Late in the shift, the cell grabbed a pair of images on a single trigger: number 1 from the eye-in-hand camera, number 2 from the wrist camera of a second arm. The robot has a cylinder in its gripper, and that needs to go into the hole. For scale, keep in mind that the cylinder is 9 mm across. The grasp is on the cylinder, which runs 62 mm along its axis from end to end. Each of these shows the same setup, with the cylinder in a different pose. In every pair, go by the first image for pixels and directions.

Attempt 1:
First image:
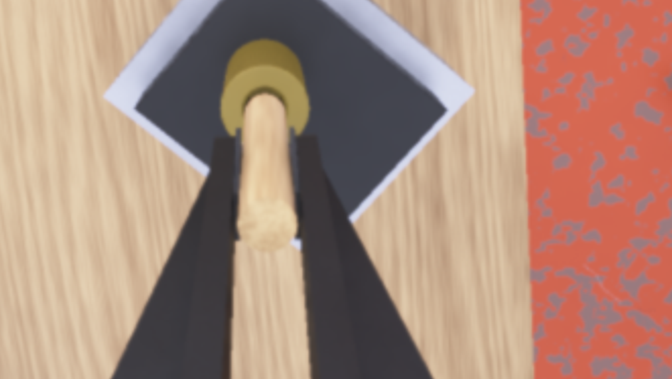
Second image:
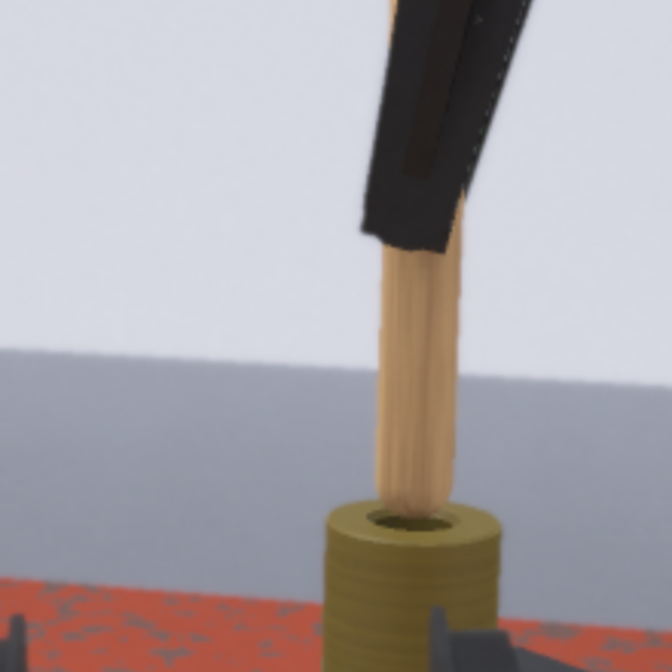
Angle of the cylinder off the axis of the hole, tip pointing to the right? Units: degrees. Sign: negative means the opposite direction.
0

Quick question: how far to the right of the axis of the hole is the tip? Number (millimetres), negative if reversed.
0

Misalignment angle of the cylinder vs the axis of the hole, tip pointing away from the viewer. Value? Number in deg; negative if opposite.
0

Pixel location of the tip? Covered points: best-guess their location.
(264, 109)

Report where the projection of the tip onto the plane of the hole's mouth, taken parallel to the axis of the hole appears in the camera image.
(264, 108)

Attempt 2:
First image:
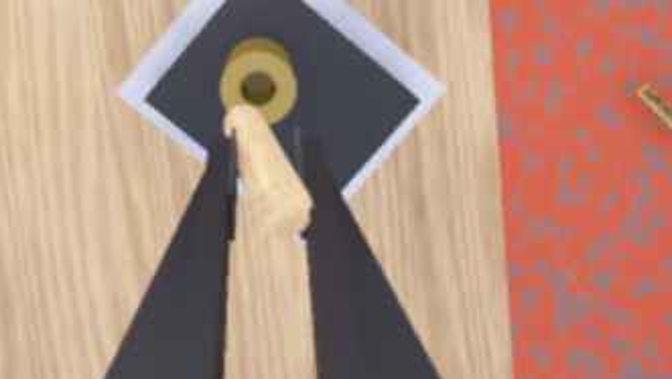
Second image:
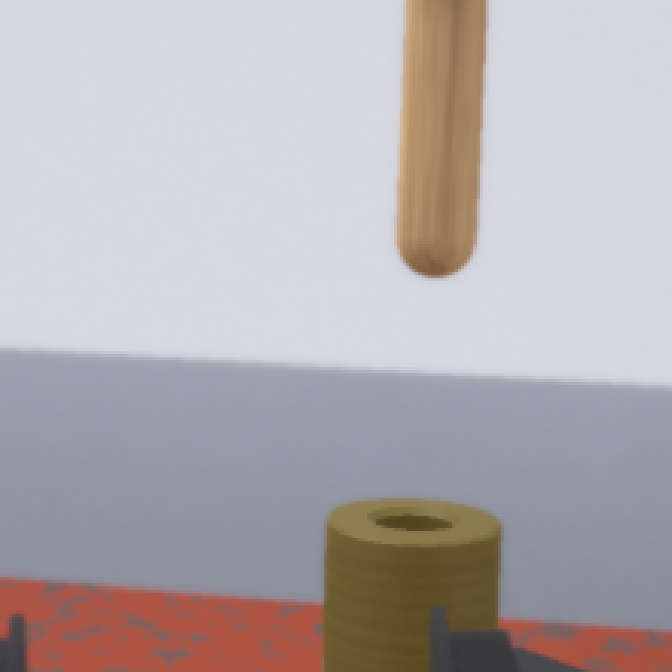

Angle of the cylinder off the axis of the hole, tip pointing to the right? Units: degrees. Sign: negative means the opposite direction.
-7

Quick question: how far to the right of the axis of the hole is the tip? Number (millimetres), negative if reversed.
-4

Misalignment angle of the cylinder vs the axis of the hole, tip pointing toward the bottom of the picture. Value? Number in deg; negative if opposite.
0

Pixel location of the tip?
(241, 120)

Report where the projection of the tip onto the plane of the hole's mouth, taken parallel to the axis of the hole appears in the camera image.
(244, 96)
